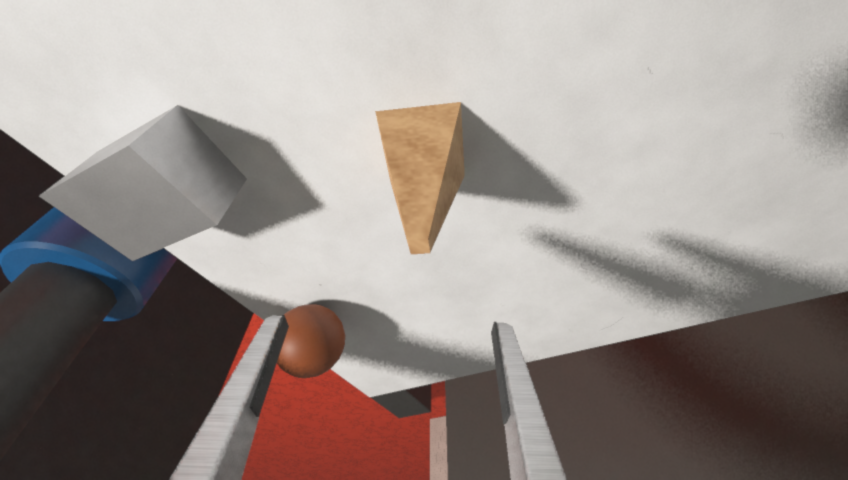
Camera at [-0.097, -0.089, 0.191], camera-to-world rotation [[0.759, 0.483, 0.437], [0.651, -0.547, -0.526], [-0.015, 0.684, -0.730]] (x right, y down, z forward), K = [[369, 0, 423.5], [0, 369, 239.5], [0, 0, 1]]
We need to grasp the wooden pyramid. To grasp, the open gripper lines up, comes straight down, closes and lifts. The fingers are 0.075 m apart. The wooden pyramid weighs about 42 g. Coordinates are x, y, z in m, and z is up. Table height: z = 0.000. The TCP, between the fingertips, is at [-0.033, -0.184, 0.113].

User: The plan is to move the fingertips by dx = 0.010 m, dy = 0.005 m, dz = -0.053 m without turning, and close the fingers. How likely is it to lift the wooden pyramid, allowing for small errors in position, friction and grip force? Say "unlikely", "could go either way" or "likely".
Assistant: unlikely
